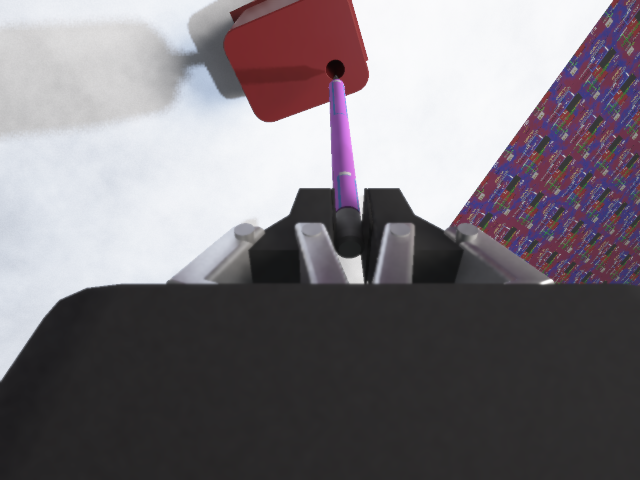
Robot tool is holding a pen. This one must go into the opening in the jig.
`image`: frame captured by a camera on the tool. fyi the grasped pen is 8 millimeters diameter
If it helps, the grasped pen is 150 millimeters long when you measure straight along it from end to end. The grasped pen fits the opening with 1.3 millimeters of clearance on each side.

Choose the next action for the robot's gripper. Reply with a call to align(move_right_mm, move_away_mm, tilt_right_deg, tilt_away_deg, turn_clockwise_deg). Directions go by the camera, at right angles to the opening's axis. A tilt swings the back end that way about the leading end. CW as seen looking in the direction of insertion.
align(0.1, -0.7, 0, 0, 0)
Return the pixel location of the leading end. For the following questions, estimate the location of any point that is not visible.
(335,75)
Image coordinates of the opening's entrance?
(335,69)
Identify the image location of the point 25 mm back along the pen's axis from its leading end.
(336,91)
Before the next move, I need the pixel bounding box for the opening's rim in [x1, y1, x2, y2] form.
[325, 59, 344, 79]
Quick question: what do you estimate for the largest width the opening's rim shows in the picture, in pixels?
20 px
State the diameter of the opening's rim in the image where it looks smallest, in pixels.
19 px
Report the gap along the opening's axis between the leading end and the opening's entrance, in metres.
0.0088 m
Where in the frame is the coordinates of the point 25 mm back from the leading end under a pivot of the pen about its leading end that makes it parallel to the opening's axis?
(337,91)
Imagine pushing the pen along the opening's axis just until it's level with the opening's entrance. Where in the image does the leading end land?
(335,70)
